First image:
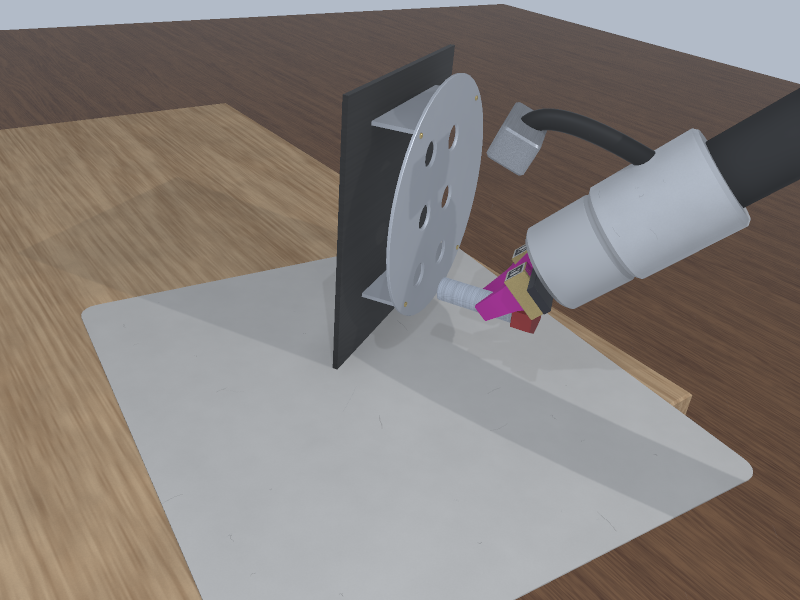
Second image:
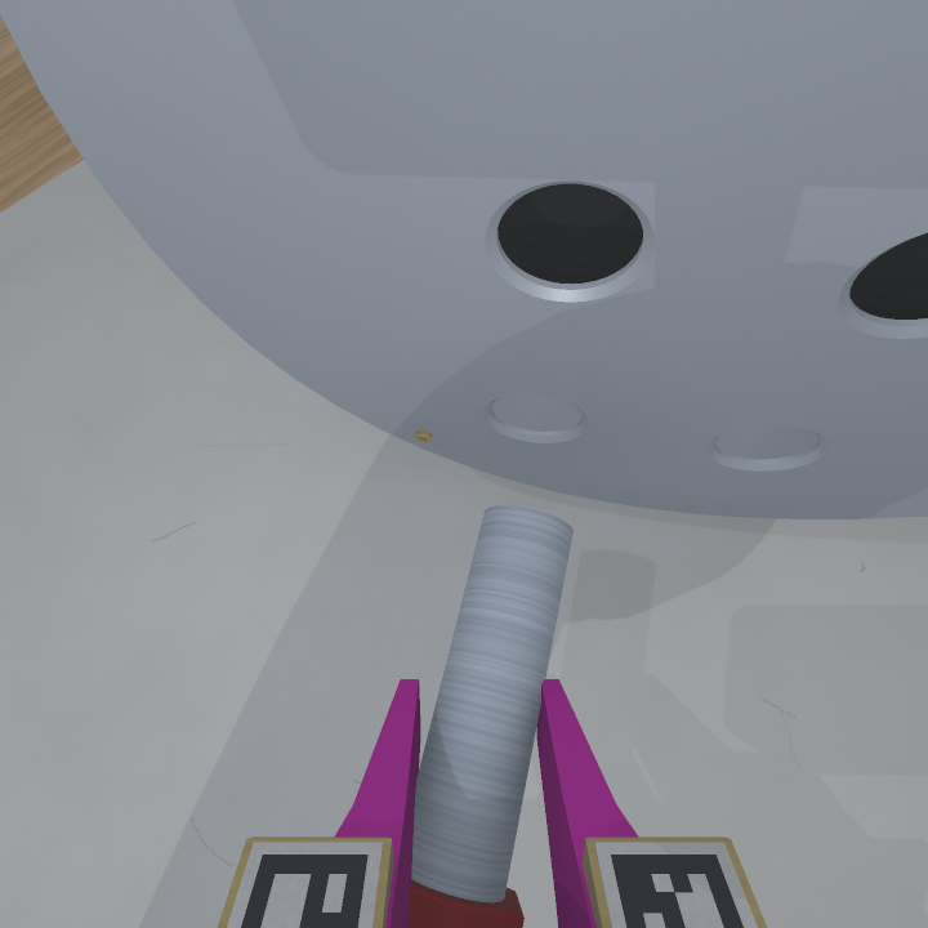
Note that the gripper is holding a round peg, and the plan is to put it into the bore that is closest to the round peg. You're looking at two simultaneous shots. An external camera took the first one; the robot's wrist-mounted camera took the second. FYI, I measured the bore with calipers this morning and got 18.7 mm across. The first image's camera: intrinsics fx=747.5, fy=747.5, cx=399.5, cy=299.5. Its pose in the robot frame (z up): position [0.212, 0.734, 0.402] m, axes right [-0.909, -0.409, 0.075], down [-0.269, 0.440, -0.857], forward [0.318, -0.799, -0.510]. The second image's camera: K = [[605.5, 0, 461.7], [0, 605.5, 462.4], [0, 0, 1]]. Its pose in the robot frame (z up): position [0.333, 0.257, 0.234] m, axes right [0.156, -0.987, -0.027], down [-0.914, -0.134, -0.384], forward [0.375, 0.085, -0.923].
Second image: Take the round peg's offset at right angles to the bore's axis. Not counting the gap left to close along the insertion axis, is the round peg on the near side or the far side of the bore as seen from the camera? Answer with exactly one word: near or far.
far
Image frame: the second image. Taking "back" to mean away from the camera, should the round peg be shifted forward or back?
forward
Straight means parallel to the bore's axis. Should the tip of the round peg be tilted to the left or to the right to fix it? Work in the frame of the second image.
The tip should be tilted to the left.
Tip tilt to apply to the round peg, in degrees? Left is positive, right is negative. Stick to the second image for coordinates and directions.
+5.3°
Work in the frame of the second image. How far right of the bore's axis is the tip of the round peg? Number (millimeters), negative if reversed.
1.1
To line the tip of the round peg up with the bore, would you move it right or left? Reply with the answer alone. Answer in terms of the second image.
Left
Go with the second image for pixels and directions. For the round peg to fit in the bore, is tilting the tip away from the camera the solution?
No
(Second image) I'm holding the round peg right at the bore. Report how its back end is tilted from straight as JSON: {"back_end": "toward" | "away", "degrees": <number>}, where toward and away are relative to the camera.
{"back_end": "toward", "degrees": 1.5}
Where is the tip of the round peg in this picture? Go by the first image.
(442, 288)
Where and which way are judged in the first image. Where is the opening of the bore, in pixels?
(418, 274)
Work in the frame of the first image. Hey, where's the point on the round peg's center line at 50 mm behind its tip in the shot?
(501, 307)
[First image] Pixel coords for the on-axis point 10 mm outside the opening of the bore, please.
(430, 278)
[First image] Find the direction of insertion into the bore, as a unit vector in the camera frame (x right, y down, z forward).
[-0.91, -0.27, 0.32]
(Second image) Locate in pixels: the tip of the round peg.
(528, 523)
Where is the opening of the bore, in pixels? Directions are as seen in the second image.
(535, 420)
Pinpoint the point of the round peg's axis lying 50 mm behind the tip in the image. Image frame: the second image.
(467, 796)
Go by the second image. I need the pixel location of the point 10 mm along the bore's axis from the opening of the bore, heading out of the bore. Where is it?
(529, 465)
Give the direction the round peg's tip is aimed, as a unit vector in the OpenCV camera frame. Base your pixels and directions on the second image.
[0.25, -0.89, 0.39]
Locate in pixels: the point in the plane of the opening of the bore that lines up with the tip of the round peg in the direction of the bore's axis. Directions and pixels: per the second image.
(538, 435)
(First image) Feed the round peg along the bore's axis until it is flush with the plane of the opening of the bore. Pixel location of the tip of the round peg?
(418, 281)
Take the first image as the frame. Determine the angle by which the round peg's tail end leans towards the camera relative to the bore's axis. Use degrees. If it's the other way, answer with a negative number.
5.3
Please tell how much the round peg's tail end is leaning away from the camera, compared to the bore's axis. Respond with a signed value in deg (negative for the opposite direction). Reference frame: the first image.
-5.3
